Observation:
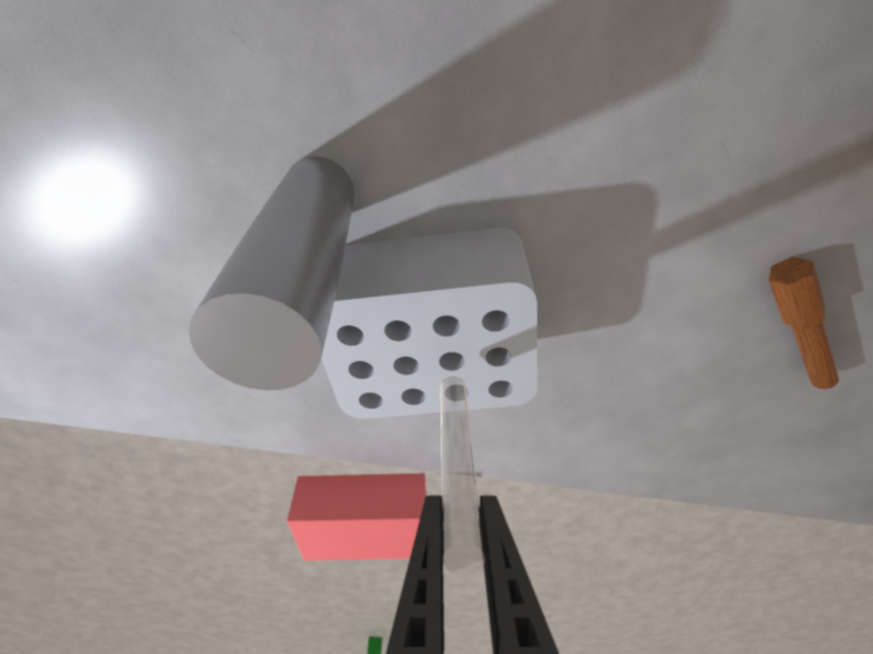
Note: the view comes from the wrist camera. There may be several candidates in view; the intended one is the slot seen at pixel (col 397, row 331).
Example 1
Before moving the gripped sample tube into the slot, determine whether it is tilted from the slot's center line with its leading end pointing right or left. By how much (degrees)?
1° right

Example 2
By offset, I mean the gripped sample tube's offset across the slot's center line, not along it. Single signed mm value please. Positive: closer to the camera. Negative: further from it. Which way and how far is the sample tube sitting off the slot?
-18.8

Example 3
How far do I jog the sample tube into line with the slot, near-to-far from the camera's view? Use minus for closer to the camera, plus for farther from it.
-18.8 mm

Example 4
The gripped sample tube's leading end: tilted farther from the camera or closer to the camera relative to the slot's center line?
Farther
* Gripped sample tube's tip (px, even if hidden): (452, 386)
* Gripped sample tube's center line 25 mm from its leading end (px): (454, 417)
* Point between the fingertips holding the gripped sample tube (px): (460, 509)
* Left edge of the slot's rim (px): (384, 330)
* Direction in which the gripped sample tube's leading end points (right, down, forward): [0.00, -0.36, 0.93]
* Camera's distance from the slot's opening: 21.5 cm
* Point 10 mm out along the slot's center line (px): (396, 346)
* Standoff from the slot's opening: 13.5 mm
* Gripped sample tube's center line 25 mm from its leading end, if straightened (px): (454, 433)
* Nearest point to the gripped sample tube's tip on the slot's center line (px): (396, 352)
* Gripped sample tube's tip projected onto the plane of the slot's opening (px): (452, 364)
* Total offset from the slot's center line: 30.3 mm
